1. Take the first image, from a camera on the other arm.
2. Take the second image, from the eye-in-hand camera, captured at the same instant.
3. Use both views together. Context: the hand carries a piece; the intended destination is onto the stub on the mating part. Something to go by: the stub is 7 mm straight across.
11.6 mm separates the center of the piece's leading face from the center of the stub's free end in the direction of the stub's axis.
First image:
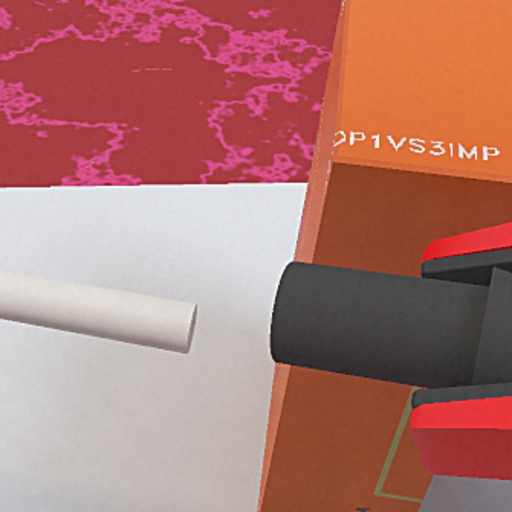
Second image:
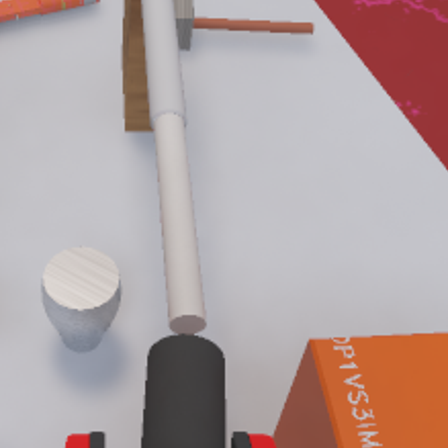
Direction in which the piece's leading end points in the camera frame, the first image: [-0.92, -0.17, 0.35]
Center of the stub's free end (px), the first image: (192, 329)
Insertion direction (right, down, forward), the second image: [0.00, -0.74, 0.68]
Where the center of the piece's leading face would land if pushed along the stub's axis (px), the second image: (180, 300)
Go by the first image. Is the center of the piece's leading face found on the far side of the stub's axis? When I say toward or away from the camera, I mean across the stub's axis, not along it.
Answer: No
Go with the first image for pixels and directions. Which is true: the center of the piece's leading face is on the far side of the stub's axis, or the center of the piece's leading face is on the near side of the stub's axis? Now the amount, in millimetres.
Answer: Near side, 7.2 mm
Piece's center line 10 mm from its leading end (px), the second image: (184, 408)
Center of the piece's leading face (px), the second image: (185, 358)
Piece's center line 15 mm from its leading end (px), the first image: (404, 330)
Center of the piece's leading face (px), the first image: (282, 311)
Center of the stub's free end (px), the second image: (187, 325)
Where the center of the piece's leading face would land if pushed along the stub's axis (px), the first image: (192, 295)
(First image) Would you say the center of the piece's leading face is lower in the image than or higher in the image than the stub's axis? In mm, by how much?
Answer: Higher, 4.3 mm
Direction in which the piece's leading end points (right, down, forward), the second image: [0.11, -0.62, 0.77]
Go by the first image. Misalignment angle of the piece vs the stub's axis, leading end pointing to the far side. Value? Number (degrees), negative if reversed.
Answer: +11
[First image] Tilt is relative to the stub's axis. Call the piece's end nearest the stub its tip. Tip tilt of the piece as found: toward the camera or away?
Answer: As found, the tip is tilted 11° away from the camera.
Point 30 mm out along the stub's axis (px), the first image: (417, 370)
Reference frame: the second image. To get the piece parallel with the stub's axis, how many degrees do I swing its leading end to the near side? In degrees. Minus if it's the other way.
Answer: +9
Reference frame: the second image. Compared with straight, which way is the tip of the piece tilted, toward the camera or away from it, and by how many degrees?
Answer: Away from the camera, 9°
